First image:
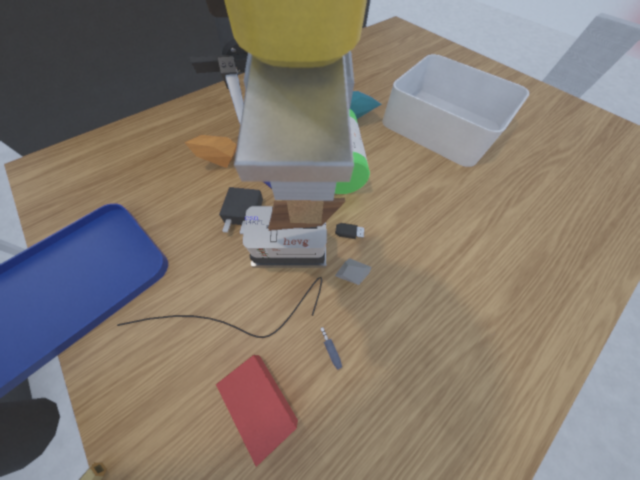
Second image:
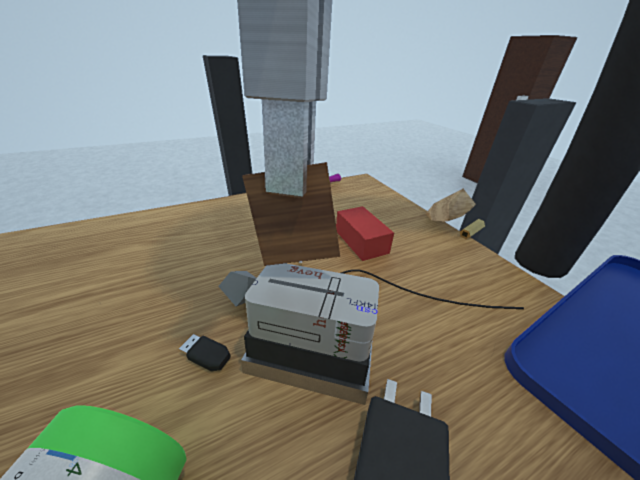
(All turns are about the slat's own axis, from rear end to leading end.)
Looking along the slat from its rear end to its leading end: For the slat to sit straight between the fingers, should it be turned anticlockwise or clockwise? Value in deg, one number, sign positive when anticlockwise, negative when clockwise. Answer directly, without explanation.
-11.3
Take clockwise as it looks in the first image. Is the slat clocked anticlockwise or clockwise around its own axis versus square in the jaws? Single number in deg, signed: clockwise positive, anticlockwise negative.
-11.3
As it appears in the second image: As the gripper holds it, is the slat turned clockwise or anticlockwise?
anticlockwise
